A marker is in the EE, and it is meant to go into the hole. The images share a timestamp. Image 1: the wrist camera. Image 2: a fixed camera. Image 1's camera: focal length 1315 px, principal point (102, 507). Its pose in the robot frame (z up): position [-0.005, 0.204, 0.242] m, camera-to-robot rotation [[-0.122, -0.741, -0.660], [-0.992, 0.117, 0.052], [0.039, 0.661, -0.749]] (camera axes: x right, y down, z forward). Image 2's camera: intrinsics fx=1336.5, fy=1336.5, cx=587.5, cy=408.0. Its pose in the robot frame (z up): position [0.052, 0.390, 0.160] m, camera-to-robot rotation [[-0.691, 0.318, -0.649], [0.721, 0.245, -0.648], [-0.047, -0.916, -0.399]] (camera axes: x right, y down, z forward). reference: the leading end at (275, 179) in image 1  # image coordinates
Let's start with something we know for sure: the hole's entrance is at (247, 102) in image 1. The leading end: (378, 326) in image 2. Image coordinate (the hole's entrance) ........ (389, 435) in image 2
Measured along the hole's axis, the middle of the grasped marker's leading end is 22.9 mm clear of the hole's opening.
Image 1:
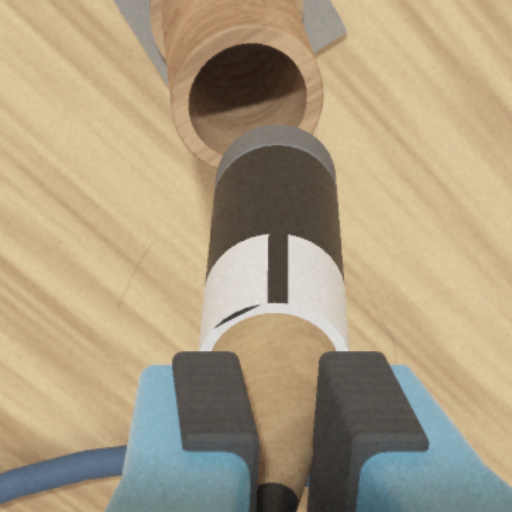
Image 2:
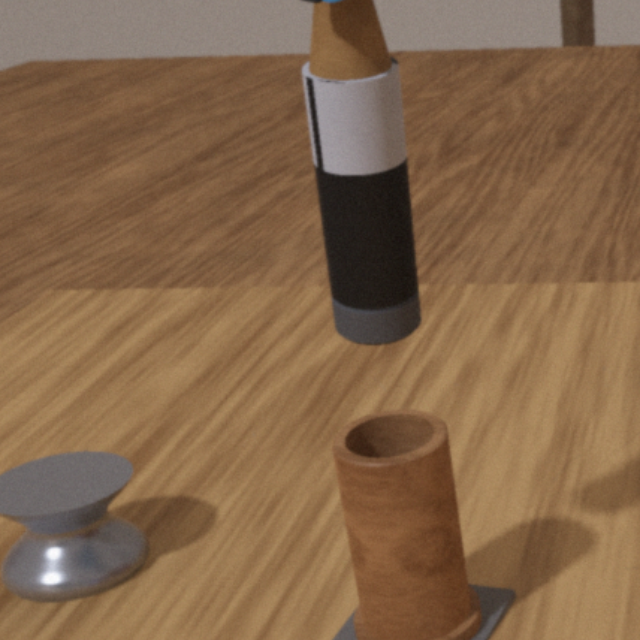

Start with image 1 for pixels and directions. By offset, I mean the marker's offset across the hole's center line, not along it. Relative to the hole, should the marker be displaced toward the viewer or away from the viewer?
Toward the viewer
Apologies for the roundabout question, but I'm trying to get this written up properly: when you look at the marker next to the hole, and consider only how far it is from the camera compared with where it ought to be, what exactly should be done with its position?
Move it closer to the camera
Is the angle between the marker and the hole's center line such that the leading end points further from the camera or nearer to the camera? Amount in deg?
2.6 degrees further
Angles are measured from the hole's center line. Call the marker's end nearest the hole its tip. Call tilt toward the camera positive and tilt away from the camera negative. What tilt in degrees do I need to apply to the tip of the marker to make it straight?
+2.6°
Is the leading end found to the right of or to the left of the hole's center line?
right
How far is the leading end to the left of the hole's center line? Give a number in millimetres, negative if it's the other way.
-1.3
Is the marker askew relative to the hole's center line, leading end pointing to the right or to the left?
right
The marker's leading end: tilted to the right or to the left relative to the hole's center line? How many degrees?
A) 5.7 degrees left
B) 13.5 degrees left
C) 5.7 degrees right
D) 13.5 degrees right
C
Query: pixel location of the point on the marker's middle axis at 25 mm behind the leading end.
(274, 258)
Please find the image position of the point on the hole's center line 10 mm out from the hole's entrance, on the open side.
(253, 127)
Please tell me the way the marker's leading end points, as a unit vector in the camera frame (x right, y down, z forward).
[0.11, -0.60, 0.79]
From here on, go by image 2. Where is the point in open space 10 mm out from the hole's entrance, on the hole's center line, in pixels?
(382, 391)
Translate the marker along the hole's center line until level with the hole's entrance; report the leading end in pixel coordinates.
(394, 427)
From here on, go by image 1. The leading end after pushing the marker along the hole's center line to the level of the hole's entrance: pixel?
(260, 118)
